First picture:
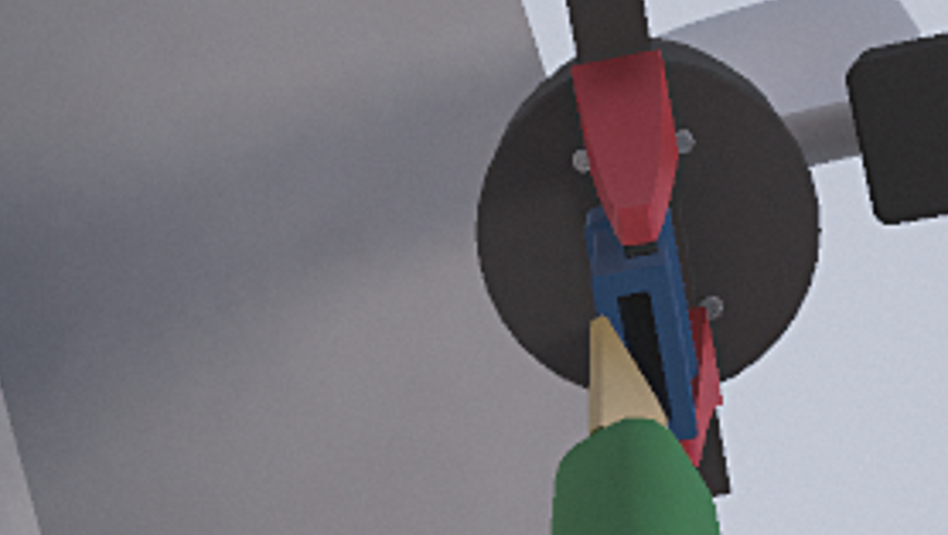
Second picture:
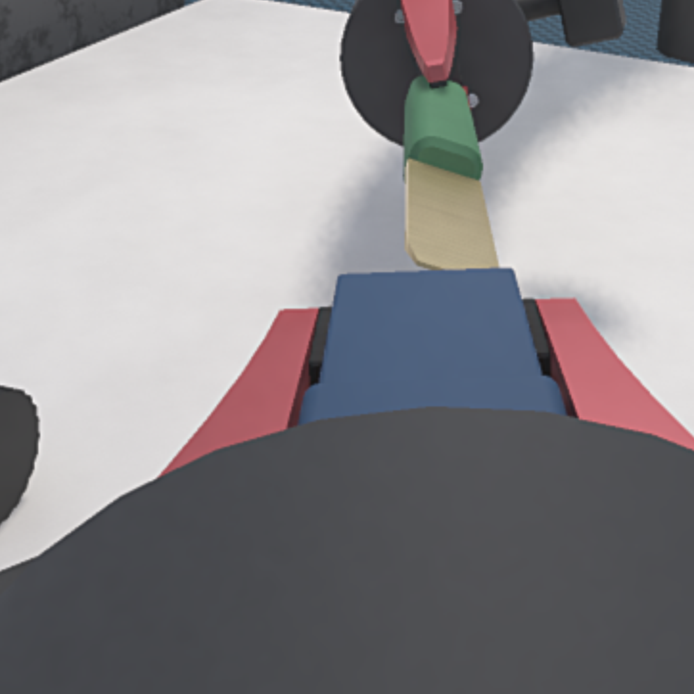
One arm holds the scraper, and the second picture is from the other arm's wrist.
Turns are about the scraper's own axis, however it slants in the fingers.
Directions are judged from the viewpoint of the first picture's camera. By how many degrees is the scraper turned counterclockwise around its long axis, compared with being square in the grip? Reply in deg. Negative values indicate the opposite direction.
28.2
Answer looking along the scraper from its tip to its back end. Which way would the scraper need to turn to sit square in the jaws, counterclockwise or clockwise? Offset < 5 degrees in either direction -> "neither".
Counterclockwise
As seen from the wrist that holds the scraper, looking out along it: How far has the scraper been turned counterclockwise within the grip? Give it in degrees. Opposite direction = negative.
28.2
